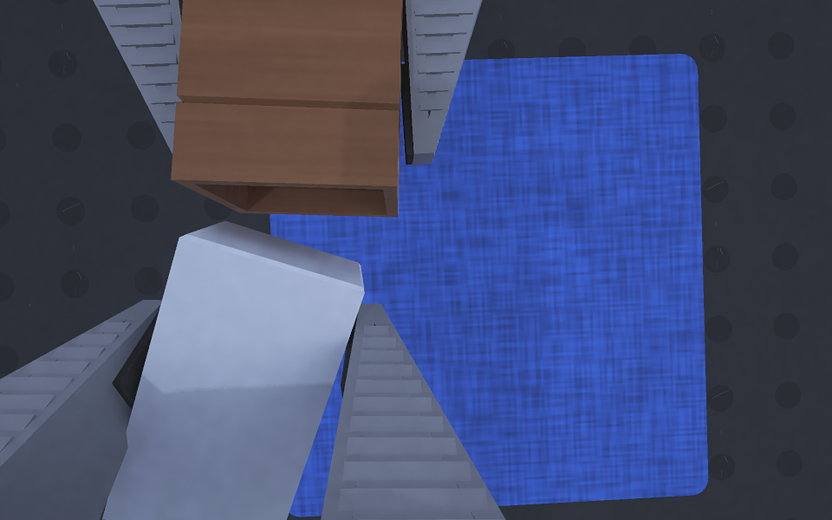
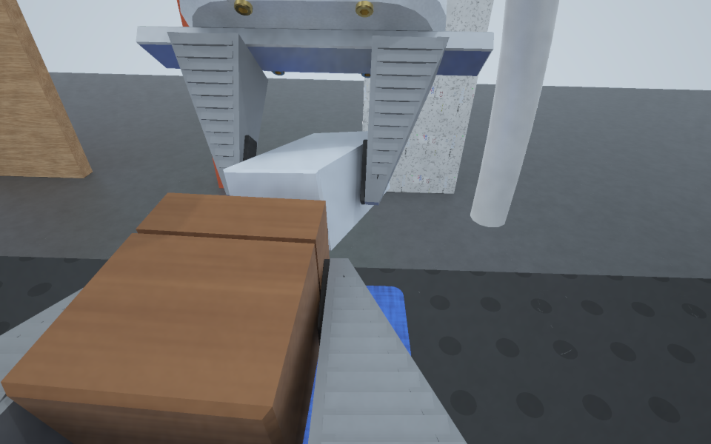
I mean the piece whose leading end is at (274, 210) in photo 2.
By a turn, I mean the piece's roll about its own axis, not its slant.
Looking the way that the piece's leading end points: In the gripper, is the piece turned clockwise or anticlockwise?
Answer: clockwise
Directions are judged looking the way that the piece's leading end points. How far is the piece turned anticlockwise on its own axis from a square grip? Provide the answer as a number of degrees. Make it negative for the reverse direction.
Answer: -8
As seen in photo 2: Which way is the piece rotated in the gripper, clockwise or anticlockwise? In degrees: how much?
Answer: 8 degrees anticlockwise
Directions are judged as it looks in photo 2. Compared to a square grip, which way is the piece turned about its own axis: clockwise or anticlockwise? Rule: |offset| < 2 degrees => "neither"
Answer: anticlockwise
